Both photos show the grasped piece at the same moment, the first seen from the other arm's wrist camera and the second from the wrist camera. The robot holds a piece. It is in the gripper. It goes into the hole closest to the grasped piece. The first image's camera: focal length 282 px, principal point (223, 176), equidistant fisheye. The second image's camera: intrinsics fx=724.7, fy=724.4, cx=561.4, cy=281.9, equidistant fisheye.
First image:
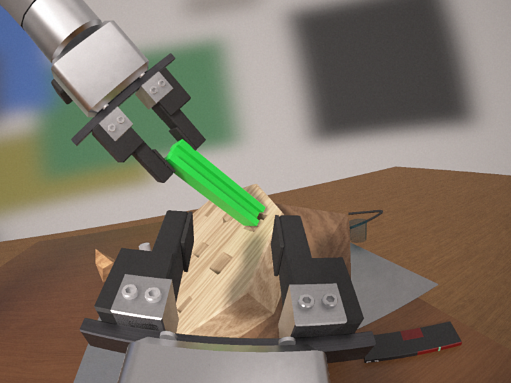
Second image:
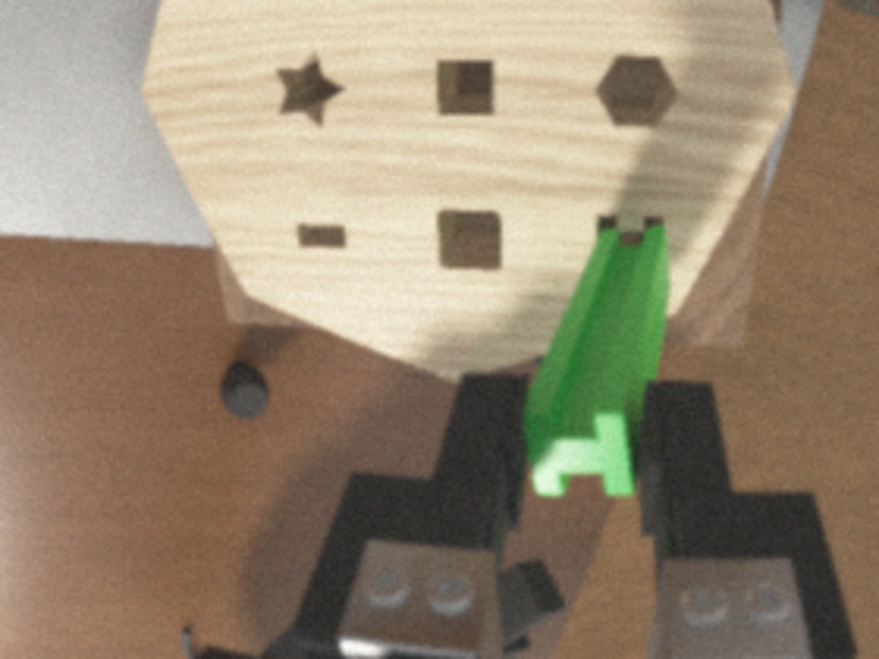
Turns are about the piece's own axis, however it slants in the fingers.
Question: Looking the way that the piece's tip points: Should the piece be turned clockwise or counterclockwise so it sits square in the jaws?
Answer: Clockwise
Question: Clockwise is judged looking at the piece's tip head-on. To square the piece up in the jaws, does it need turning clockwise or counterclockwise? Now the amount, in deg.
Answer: 10° counterclockwise
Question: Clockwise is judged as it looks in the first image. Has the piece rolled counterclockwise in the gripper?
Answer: Yes
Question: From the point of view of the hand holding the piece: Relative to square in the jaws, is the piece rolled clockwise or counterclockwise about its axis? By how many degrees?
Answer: 10° counterclockwise
